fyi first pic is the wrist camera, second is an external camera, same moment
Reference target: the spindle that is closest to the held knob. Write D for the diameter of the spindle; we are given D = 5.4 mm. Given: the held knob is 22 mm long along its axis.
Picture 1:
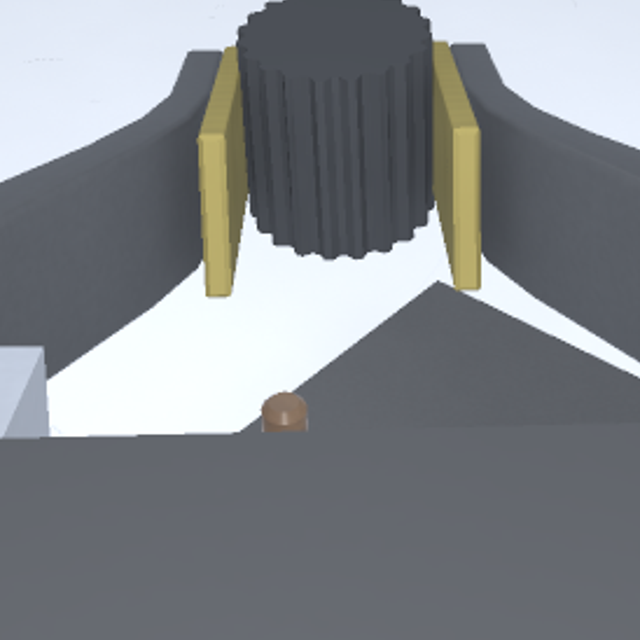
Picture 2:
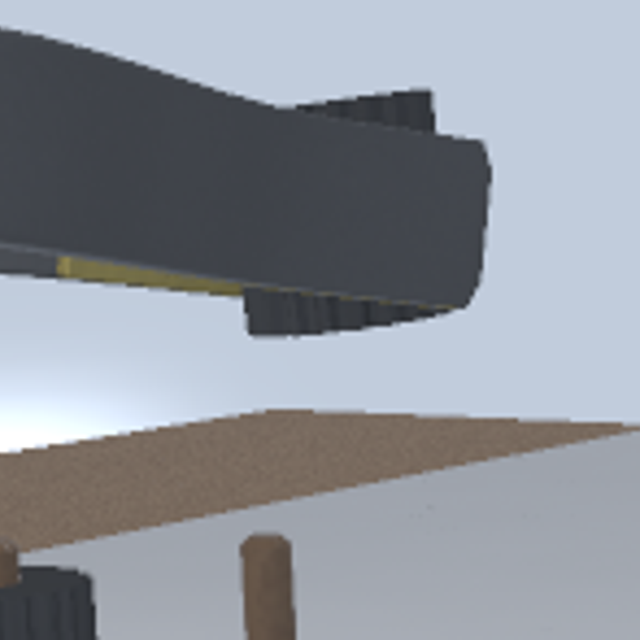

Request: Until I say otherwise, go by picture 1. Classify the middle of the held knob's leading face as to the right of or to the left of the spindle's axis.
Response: Right
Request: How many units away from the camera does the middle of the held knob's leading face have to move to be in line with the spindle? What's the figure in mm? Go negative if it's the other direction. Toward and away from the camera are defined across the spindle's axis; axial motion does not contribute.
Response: -7.2
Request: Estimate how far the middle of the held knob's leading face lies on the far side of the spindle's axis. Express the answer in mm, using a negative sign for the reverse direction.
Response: +7.2
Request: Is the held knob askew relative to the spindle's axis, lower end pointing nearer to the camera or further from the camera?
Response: Further
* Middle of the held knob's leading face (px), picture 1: (341, 201)
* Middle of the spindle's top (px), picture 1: (283, 402)
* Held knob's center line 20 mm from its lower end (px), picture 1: (334, 50)
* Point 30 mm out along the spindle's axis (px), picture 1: (273, 177)
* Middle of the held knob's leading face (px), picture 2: (351, 322)
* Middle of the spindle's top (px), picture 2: (265, 535)
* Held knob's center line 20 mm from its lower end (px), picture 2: (328, 126)
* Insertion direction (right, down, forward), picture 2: [0.07, 0.99, 0.11]
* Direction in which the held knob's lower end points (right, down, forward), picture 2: [0.14, 0.98, 0.12]
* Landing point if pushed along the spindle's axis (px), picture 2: (362, 534)
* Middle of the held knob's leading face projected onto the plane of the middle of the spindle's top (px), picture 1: (346, 358)
